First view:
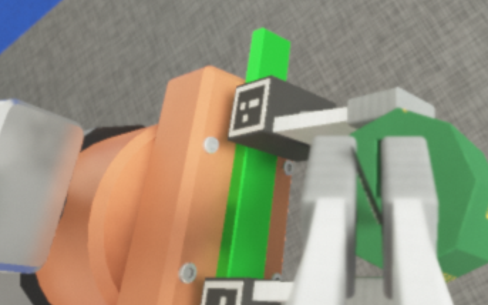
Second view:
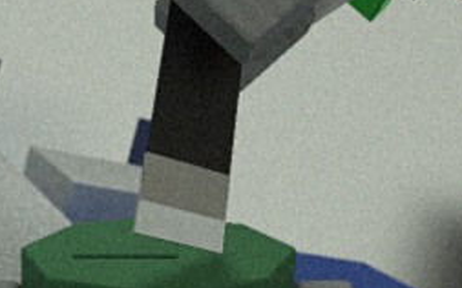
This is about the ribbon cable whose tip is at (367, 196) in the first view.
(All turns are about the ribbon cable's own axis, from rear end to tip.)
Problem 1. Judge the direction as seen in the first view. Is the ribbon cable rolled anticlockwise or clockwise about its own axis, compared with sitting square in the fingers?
Anticlockwise
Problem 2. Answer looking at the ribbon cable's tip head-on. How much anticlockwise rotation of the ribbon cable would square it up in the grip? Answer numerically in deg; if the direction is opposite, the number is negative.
24
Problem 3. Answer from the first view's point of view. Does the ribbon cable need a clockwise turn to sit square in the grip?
Yes
